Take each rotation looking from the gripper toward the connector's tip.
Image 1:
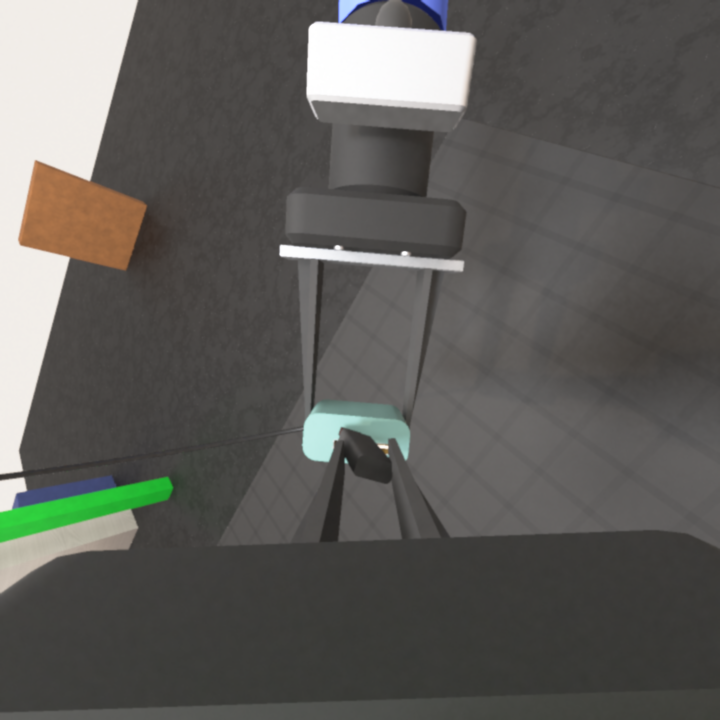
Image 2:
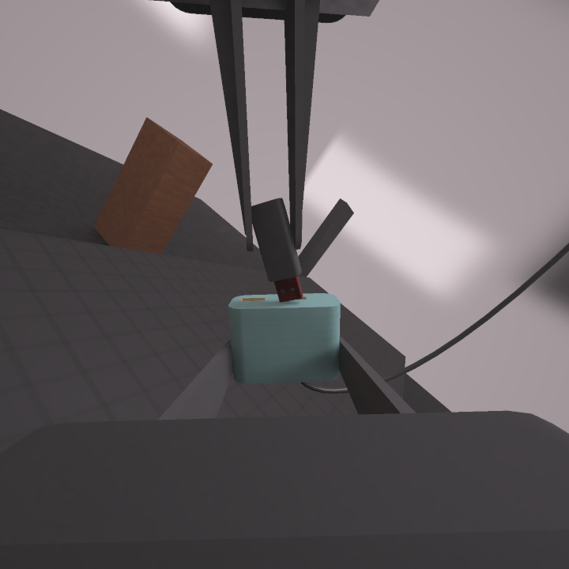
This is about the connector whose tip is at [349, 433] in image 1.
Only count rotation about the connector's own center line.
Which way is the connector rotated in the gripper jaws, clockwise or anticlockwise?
Clockwise
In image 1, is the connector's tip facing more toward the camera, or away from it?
Away
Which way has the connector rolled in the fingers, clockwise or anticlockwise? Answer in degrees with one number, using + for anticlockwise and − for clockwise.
-23
